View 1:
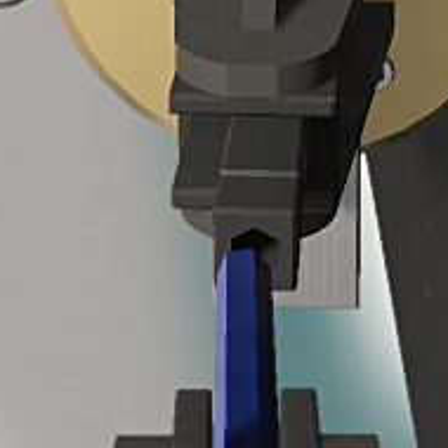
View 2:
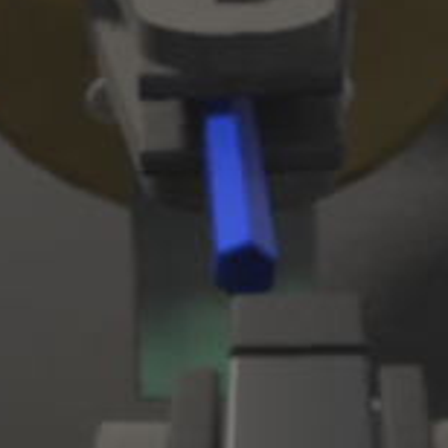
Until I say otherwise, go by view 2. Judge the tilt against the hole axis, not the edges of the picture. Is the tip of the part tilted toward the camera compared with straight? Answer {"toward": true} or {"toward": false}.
{"toward": true}
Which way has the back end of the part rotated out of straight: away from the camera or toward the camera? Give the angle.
Away from the camera, 5°
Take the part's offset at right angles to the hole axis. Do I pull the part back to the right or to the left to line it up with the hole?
right
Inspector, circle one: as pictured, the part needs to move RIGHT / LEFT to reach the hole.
Right
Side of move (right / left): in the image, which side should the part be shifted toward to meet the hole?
Right
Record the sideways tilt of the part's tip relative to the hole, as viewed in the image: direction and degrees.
Right, 4°
